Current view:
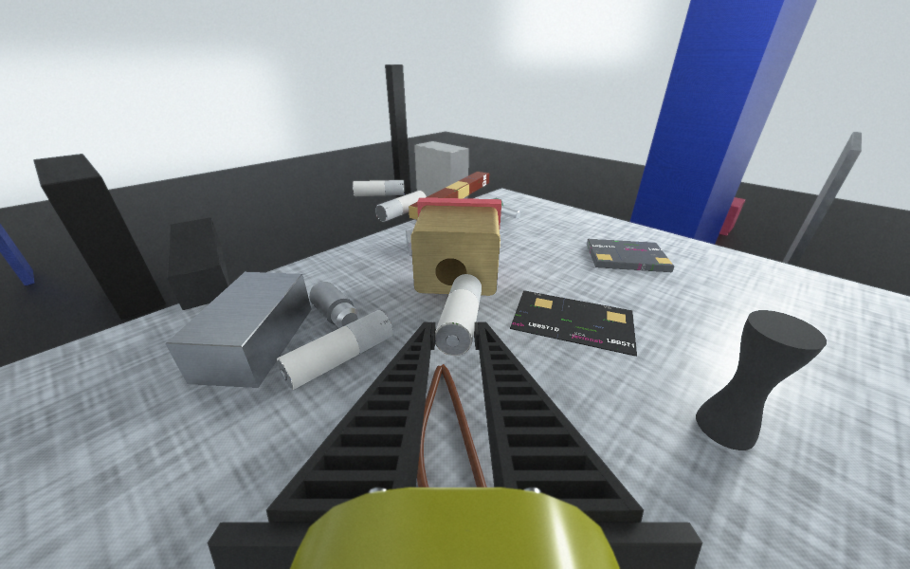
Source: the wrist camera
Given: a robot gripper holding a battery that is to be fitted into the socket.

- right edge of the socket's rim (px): [466, 273]
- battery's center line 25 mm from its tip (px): [462, 303]
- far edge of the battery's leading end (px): [465, 300]
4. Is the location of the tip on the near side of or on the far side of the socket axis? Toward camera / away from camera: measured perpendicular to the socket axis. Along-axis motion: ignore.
far side
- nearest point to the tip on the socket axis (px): [450, 273]
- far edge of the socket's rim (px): [449, 285]
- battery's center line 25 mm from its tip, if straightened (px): [465, 308]
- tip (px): [467, 287]
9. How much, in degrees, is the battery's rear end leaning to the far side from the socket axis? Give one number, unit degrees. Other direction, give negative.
-8
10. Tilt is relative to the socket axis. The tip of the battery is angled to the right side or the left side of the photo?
It is angled to the right side.
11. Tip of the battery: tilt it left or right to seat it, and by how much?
Left by 5°
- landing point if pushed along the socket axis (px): [467, 286]
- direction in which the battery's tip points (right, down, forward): [0.14, -0.40, 0.91]
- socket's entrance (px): [451, 272]
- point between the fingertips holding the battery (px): [455, 329]
